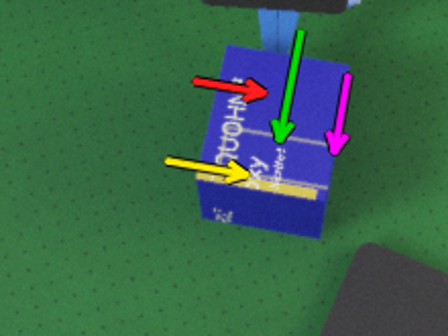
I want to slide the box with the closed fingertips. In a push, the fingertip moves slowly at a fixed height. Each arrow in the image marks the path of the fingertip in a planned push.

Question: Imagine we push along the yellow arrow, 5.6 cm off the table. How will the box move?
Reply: It slides, and turns counterclockwise by about 20° (seen from above).
